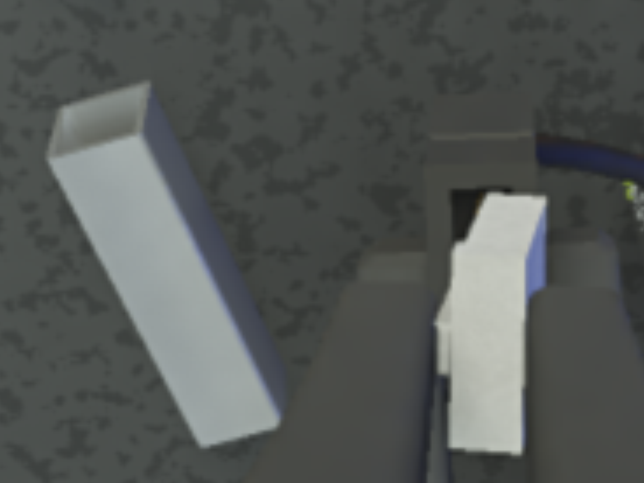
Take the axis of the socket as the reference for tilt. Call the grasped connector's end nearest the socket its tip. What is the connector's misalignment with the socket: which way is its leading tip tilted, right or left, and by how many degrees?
Right, 7.5 degrees
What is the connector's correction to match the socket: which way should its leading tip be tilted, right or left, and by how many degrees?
Left, 7.5 degrees
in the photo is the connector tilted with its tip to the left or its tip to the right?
right
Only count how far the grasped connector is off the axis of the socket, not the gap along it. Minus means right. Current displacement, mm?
-2 mm
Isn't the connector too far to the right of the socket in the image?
Yes
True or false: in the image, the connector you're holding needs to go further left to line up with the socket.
True
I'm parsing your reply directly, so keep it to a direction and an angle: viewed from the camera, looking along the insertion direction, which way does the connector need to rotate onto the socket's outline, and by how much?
counterclockwise 3.3°
